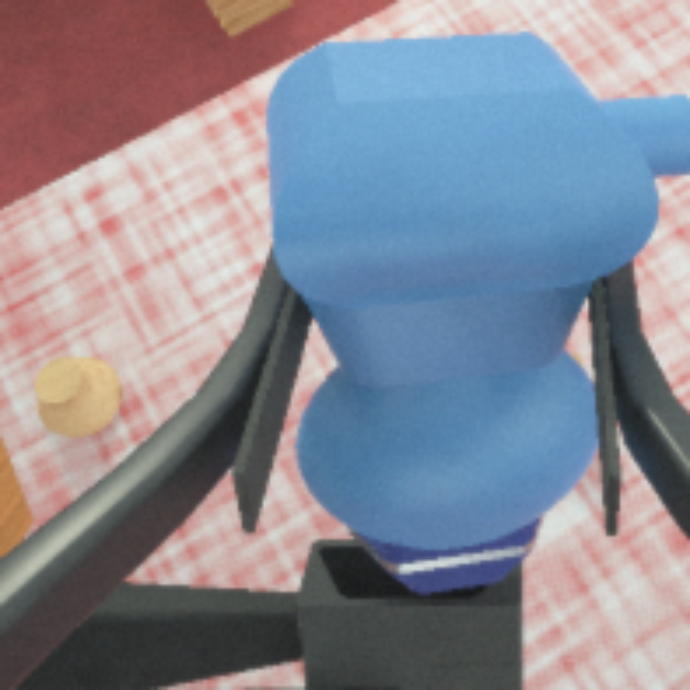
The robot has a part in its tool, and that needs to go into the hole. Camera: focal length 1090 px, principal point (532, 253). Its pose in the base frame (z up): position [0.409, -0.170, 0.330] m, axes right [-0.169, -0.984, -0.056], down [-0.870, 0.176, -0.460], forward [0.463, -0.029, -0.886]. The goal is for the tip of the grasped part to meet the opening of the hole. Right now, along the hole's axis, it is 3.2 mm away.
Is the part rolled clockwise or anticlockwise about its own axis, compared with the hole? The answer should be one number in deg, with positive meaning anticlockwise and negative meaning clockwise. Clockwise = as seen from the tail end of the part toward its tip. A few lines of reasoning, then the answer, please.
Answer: Across its tip, its midline runs from (393, 579) to (517, 560)
Matched to the hole, that would run from (393, 569) to (519, 570)
So it's rolled about 13° anticlockwise
=> +13
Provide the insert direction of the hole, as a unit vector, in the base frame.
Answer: [-0.61, 0.15, -0.78]
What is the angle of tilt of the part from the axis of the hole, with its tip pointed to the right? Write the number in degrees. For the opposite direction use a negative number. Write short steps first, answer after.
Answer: Tip at (456, 570)
50 mm back along its center line: (447, 200)
If it were straight, that would be at (442, 189)
The difference has a component of 3.9 px to the right
At about 9.71 px/mm, that's 3.9 / 9.71 = 0.4 mm
Its tail end leans asin(0.4 / 50) = 0° that way
=> 0
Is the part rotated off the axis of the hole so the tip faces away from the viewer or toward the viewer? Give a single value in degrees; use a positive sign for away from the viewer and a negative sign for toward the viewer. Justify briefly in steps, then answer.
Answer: Tip at (456, 570)
50 mm back along its center line: (447, 200)
If it were straight, that would be at (442, 189)
The difference has a component of 10.1 px toward the viewer
At about 3.47 px/mm, that's 10.1 / 3.47 = 2.9 mm
Its tail end leans asin(2.9 / 50) = 3° that way, so its tip points away from the viewer
=> +3
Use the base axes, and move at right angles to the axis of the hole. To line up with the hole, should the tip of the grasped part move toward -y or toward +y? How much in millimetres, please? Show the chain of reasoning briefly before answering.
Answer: Move to the right ≈ -5.4 mm, along [-0.08, -0.99, -0.12]
Move away from the viewer ≈ 4.1 mm, along [0.79, 0.01, -0.61]
y: -5.4 × -0.99 + 4.1 × 0.01 = 5.4 mm
=> 5.4 mm +y
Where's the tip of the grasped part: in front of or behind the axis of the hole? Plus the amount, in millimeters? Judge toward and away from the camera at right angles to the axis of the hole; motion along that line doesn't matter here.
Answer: 4.1 mm in front
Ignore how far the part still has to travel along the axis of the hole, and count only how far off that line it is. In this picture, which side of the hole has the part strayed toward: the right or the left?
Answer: It has strayed toward the right.
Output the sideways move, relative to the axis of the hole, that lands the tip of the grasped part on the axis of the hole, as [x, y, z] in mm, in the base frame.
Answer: [3.7, 5.4, -1.9]
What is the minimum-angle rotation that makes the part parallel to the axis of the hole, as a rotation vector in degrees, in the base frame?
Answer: [0, 3, 1]
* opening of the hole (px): (413, 571)
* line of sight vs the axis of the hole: 50°
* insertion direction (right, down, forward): [0.00, 0.91, 0.41]
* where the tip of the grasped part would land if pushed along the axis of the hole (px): (457, 590)
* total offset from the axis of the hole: 6.8 mm
